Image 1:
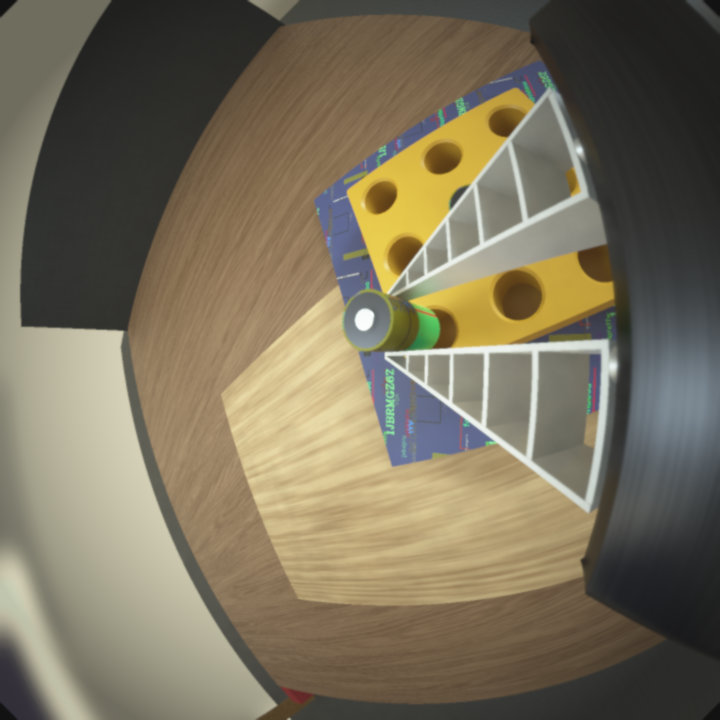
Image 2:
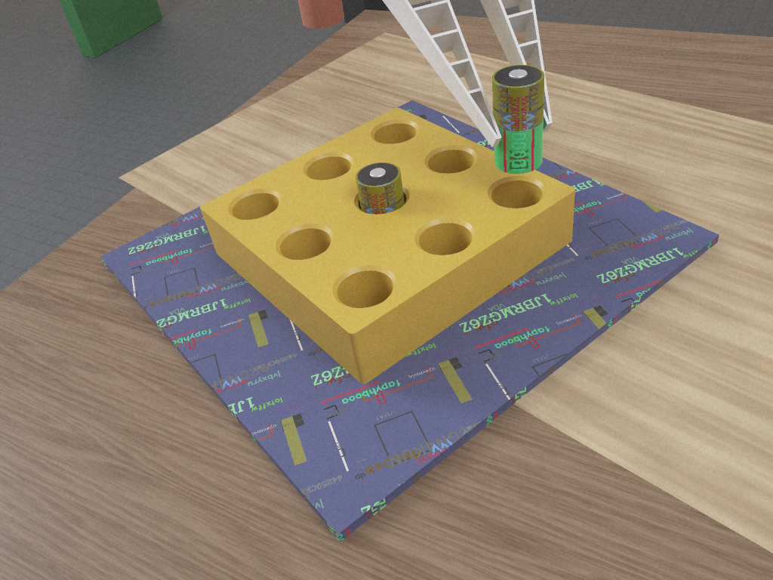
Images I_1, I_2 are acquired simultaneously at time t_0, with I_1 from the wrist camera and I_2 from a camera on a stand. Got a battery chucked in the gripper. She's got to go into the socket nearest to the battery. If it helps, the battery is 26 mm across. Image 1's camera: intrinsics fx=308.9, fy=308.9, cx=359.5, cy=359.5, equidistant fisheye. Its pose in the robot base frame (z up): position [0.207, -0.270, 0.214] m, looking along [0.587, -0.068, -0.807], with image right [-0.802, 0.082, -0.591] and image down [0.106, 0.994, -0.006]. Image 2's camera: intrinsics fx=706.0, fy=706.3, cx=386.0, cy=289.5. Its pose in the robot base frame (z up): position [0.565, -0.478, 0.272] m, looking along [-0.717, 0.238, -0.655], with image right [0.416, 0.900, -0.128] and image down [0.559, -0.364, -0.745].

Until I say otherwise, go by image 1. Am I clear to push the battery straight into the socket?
Yes. It's lined up and straight, so guide it straight in.
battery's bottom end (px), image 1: (418, 329)
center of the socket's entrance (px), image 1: (433, 331)
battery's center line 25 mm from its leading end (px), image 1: (395, 325)
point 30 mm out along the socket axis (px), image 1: (410, 326)
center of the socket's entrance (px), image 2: (516, 191)
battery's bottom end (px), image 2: (518, 161)
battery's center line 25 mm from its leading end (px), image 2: (518, 120)
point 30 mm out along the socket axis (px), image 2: (516, 145)
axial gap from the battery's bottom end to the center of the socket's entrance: 20 mm
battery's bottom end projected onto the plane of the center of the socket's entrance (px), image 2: (518, 191)
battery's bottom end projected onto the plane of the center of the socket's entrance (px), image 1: (432, 332)
